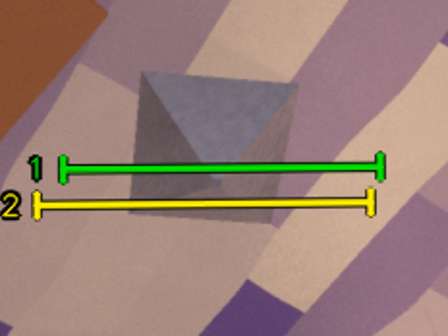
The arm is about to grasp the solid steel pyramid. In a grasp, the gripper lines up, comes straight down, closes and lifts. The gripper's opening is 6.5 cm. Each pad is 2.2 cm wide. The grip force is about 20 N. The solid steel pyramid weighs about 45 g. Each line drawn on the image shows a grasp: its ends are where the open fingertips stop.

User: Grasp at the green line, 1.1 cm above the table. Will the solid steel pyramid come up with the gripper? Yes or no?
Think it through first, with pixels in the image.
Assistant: Open fingertips: [63, 169] and [380, 166]
Way in: clear.
The fingers overlap it by 0.4 cm from their tips.
They meet a corner or a slope.
That's too steep for friction to hold.
Answer: No
